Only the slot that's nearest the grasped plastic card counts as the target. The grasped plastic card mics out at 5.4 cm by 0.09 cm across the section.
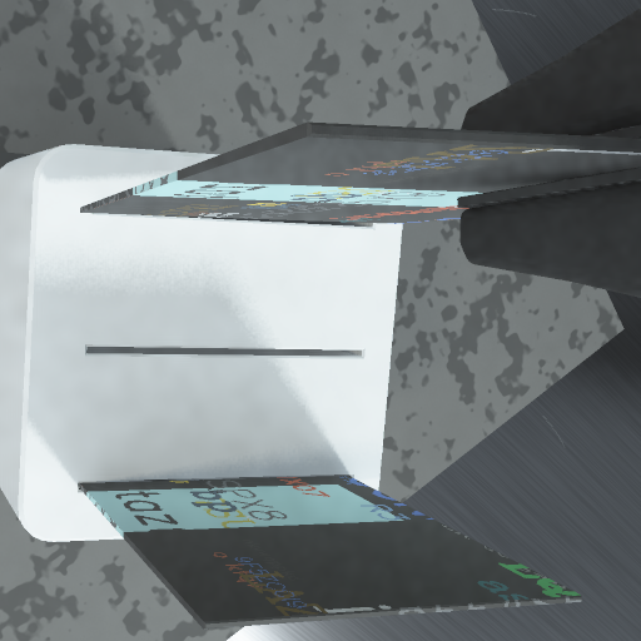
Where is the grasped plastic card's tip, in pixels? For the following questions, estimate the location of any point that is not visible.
(241, 215)
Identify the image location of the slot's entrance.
(240, 216)
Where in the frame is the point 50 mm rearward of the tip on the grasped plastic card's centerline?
(405, 192)
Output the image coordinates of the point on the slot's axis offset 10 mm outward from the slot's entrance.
(268, 217)
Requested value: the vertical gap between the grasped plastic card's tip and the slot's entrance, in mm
9.8 mm
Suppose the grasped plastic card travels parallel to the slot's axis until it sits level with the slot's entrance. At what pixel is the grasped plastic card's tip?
(215, 215)
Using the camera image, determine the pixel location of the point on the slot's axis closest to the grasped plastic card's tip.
(267, 217)
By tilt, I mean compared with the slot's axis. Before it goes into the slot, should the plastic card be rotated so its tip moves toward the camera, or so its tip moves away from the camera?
It should be rotated so its tip moves toward the camera.
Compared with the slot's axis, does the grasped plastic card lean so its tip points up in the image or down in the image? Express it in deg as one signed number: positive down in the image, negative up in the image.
2.9
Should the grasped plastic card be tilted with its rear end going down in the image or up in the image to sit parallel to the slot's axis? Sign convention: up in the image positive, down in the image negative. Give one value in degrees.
-2.9
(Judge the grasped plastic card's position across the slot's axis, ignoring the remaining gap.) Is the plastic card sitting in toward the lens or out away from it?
in
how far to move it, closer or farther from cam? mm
farther, 4.9 mm
